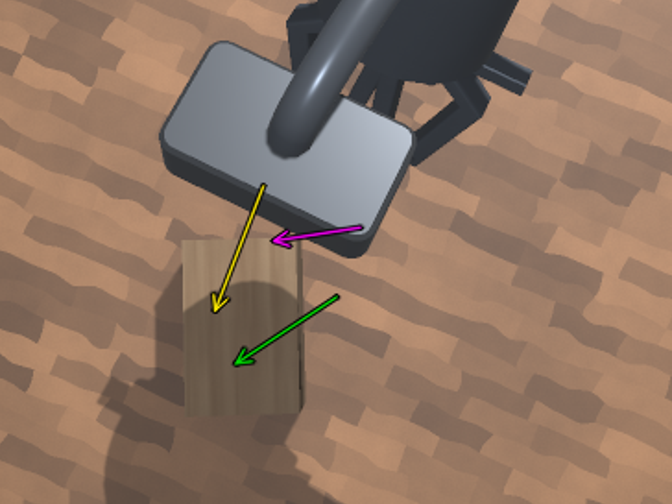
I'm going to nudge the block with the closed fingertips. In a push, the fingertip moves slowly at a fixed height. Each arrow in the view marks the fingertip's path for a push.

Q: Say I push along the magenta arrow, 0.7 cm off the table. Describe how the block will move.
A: It slides, and turns counterclockwise by about 15° (seen from above).
